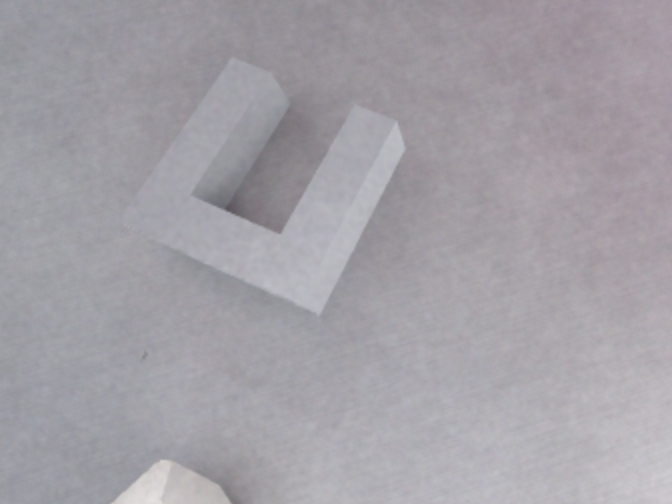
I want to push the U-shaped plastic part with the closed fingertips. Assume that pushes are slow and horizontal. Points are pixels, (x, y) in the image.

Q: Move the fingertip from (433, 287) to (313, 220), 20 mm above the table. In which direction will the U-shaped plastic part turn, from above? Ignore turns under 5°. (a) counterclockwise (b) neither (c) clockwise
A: b
